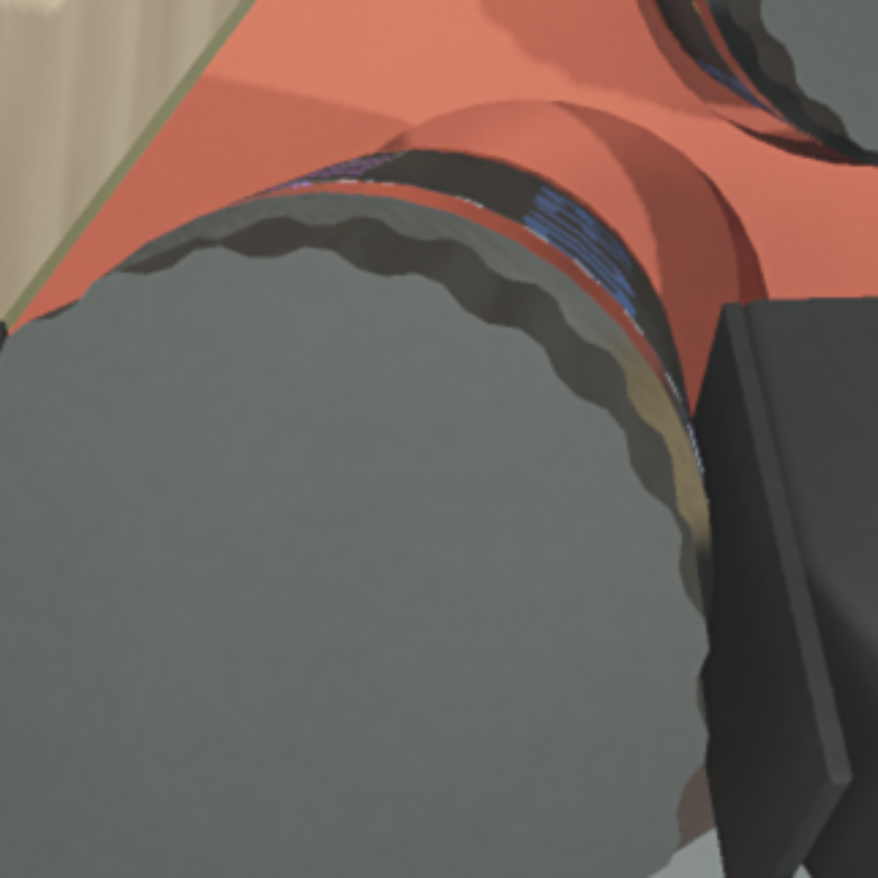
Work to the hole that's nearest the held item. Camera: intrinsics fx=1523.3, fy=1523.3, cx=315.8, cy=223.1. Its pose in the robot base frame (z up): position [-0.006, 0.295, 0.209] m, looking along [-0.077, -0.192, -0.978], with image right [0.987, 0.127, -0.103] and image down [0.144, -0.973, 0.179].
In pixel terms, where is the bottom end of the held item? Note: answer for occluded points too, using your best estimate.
(431, 388)
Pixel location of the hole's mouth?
(524, 339)
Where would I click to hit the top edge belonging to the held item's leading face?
(436, 172)
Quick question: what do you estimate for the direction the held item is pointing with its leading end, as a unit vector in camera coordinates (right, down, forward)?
[0.20, -0.11, 0.97]
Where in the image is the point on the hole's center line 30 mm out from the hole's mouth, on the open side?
(537, 453)
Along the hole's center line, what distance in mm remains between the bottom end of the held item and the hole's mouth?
Can't tell exactly from nearly end-on: about 14 to 28 mm. A side view would help.
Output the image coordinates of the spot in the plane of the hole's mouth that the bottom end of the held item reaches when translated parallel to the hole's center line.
(437, 330)
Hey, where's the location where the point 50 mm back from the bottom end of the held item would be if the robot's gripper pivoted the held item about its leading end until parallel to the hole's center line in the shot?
(398, 714)
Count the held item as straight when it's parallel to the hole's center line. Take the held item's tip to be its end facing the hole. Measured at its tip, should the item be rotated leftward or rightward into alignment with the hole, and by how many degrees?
Leftward, 5°
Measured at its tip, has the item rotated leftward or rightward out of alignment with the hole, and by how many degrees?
Rightward, 5°
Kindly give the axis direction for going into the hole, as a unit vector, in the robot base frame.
[0.00, 0.00, -1.00]
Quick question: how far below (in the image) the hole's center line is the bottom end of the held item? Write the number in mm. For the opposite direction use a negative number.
-0.6
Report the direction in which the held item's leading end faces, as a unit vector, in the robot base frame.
[0.10, -0.06, -0.99]
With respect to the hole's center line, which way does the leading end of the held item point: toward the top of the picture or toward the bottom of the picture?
Down
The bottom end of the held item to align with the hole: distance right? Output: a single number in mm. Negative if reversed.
7.5
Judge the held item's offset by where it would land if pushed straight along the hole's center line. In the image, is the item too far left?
Yes
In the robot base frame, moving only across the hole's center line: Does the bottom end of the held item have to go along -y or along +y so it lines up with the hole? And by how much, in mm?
+y, 0.4 mm
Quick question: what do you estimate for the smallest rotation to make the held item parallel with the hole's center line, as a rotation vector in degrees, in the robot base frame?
[3, 6, 0]
